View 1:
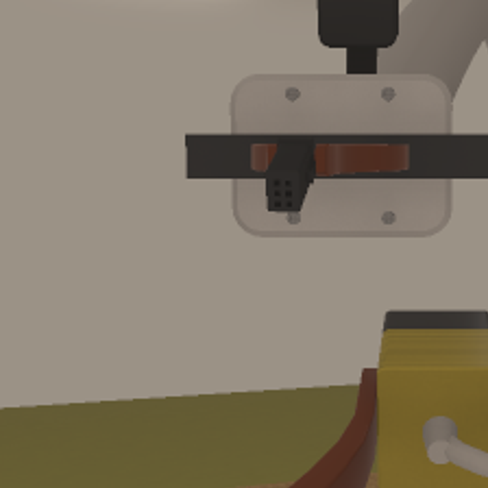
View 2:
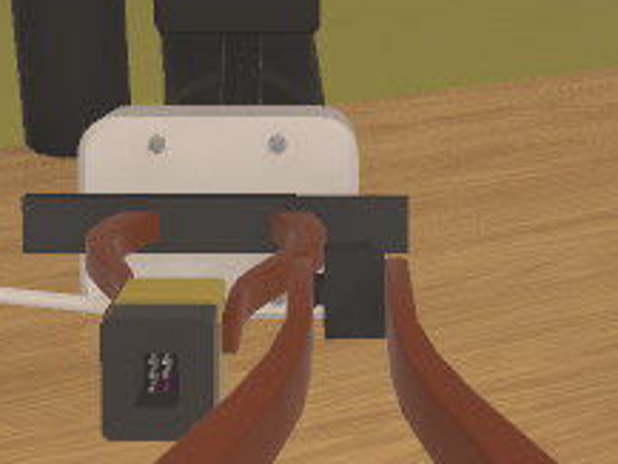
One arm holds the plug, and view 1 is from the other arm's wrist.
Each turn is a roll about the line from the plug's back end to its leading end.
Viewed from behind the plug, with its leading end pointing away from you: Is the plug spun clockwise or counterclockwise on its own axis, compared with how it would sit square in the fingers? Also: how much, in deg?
1 degree counterclockwise
